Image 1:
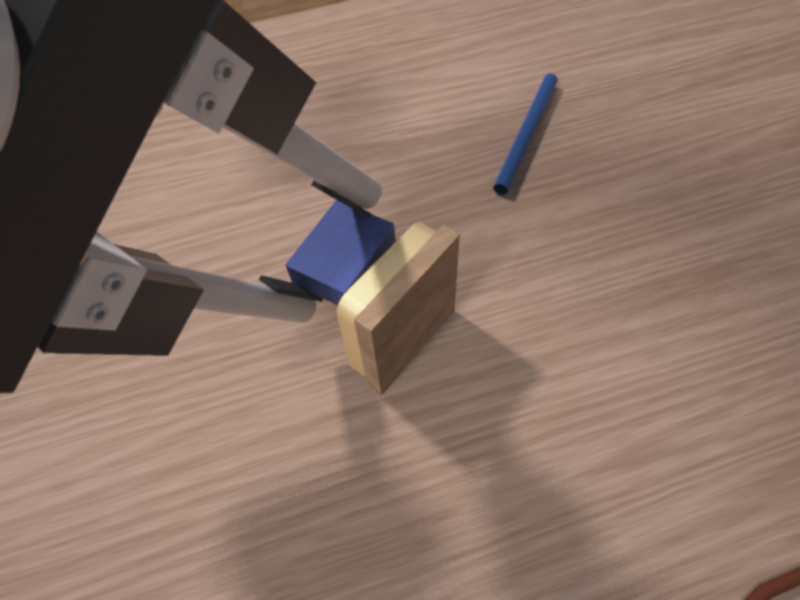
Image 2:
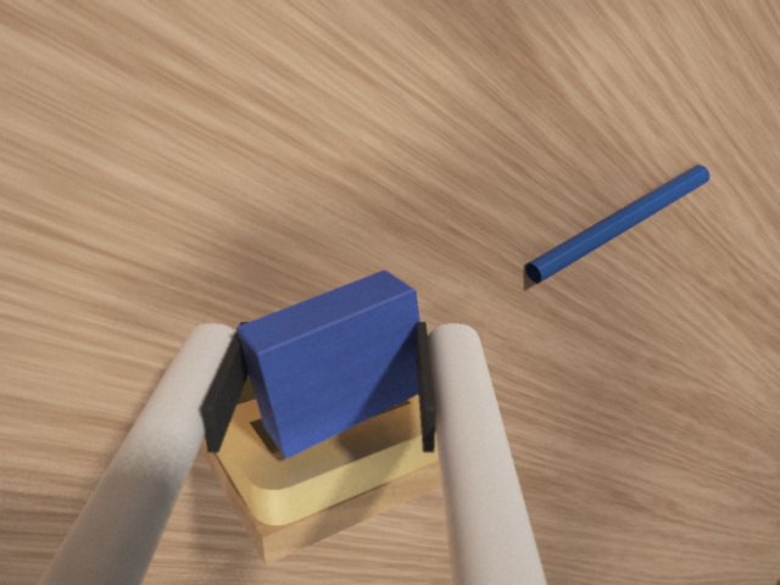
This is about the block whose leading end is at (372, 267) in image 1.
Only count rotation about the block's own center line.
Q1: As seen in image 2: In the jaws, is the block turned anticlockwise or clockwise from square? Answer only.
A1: Anticlockwise

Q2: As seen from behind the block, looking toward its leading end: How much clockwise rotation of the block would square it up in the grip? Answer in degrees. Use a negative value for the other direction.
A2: 31.0

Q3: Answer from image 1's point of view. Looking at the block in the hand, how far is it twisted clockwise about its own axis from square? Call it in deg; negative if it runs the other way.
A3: 31.0

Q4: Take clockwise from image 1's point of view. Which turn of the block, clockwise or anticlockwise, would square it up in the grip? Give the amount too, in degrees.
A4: Anticlockwise, 31.0 degrees

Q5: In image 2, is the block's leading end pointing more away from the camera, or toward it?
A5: Away
